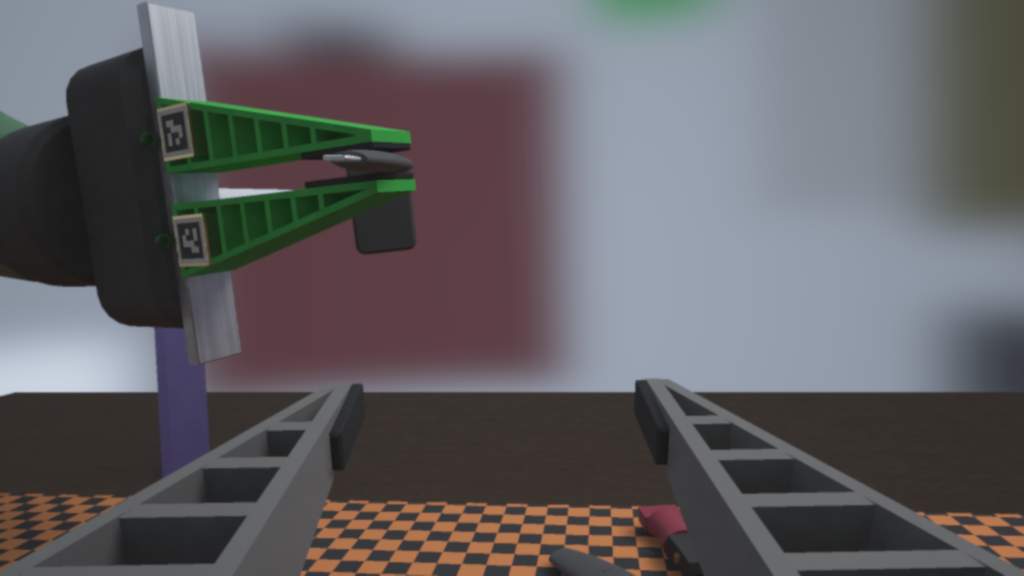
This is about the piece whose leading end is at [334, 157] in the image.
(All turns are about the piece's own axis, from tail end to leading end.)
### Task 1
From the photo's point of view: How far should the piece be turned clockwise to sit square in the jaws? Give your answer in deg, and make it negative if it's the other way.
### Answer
-6

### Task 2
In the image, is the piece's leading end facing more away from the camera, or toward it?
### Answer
toward

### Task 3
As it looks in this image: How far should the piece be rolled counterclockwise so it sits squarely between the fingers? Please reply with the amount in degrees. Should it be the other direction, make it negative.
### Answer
6

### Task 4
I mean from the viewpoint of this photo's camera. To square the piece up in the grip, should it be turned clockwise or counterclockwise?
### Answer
counterclockwise
